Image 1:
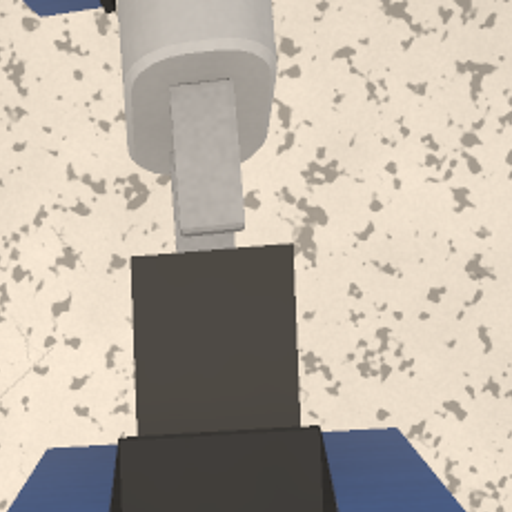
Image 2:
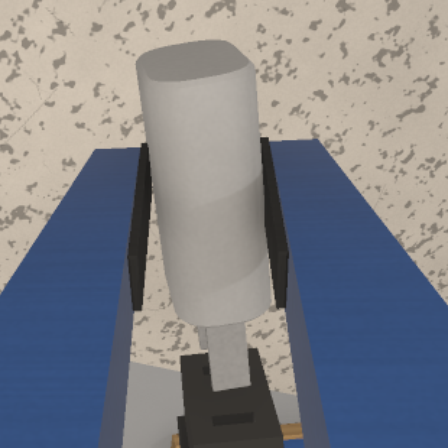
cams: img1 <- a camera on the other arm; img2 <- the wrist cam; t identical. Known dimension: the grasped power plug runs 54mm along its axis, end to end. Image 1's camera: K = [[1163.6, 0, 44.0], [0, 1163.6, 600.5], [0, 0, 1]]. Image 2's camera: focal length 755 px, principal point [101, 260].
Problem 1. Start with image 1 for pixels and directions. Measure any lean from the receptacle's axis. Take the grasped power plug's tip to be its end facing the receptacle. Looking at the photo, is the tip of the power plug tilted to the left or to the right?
To the right.

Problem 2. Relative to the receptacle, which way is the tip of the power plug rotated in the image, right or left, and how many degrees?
Right, 2 degrees

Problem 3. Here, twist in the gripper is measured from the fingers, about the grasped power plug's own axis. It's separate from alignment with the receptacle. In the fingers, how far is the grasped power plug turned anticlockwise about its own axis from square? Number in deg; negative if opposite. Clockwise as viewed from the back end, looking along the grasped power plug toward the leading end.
9

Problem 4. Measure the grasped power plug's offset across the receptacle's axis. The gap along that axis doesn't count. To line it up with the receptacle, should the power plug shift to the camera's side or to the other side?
the camera's side

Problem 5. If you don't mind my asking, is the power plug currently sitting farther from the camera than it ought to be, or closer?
farther

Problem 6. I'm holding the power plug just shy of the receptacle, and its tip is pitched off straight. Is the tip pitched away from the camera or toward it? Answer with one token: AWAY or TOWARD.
TOWARD

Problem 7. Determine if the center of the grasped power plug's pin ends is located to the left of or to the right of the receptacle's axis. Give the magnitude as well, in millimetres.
0.1 mm left

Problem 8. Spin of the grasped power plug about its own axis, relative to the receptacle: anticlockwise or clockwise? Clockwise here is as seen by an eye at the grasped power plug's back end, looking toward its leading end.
Anticlockwise
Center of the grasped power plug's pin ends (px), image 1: [210, 260]
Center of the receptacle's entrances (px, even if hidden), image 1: [212, 286]
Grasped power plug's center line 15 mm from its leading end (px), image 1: [199, 125]
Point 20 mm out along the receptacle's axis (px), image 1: [204, 91]
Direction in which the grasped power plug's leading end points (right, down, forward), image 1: [0.06, 0.99, -0.15]
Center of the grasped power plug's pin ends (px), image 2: [224, 366]
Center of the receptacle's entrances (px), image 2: [227, 393]
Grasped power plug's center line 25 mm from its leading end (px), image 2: [210, 240]
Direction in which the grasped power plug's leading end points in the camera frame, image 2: [0.16, 0.88, 0.45]
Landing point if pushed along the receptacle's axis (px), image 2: [224, 381]
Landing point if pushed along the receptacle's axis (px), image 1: [212, 295]
